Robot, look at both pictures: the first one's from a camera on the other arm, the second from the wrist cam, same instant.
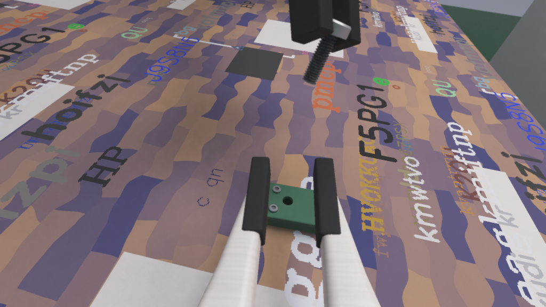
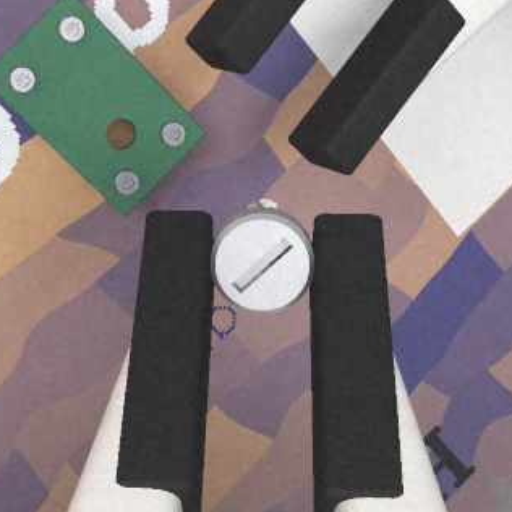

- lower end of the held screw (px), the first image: (308, 81)
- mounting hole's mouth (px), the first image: (287, 200)
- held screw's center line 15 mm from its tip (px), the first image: (326, 42)
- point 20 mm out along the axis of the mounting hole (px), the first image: (292, 179)
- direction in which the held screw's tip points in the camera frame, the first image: [-0.36, 0.79, 0.50]
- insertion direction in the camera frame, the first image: [-0.09, 0.69, 0.72]
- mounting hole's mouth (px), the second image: (121, 134)
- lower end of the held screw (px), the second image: (263, 220)
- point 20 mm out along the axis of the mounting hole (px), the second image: (144, 146)
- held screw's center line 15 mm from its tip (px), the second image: (262, 248)
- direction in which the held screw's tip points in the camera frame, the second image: [0.08, -0.21, 0.97]
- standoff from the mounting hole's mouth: 79.3 mm
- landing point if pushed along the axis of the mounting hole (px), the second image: (128, 144)
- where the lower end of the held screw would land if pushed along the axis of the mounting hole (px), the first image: (283, 199)
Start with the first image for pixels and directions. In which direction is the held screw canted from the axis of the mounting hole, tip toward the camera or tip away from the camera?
toward
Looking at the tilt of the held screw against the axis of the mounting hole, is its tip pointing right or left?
left
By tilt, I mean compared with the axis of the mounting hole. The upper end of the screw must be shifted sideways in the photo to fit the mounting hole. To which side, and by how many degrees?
Left, 13°
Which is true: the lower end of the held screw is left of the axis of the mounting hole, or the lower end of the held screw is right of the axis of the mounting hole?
left
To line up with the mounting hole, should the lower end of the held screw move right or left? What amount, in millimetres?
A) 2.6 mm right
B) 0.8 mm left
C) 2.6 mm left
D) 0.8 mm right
A
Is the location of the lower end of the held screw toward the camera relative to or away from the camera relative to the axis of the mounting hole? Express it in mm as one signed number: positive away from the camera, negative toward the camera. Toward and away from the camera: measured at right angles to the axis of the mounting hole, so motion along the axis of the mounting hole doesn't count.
+0.3
